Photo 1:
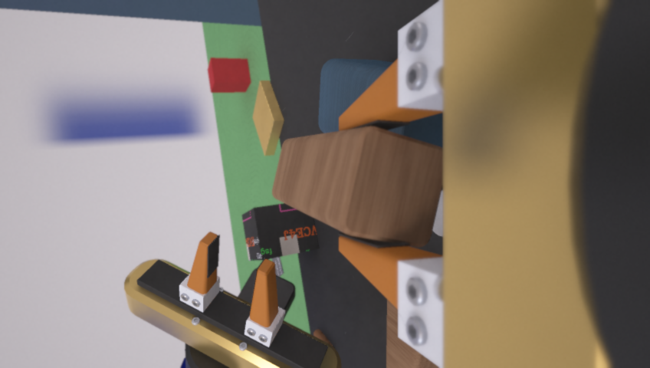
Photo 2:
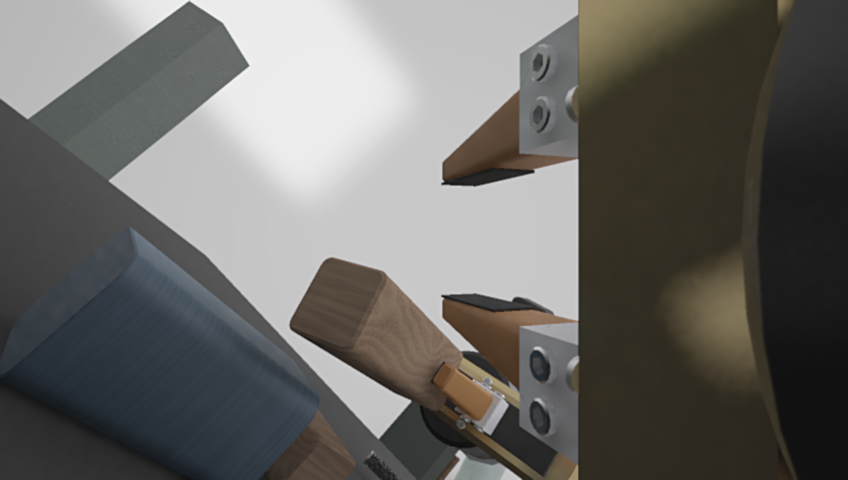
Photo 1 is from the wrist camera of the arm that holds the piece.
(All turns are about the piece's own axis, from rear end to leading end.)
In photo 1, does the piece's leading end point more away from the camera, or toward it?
Away
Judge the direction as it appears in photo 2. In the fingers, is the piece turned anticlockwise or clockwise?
Anticlockwise
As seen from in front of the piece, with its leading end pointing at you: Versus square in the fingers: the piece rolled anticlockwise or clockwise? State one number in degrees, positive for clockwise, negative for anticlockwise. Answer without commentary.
-12.0
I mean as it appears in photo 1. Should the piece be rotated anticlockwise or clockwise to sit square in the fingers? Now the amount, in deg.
Anticlockwise, 12.0°
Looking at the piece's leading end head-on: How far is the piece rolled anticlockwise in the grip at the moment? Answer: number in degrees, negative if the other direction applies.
12.0
